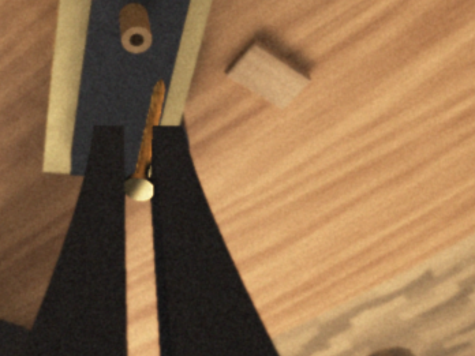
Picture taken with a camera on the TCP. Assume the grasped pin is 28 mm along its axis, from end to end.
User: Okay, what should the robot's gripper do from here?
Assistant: Tilt the grasped pin's rear end 12 degrees right and 2 degrees farther from the camera, pivoting on its leading end. Move the grasped pin 3.4 mm left and 0.8 mm farther from the camera. Then slide it straight in.
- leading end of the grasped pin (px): x=161, y=79
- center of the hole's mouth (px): x=136, y=40
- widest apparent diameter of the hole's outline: 15 px
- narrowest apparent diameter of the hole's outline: 13 px
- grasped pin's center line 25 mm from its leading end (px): x=141, y=173
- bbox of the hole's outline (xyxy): [129, 33, 144, 46]
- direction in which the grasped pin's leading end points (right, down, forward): [0.16, -0.64, 0.75]
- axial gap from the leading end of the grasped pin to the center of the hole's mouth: 16.4 mm
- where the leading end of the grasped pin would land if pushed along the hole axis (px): x=152, y=33
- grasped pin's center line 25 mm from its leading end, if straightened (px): x=178, y=175
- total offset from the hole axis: 3.5 mm
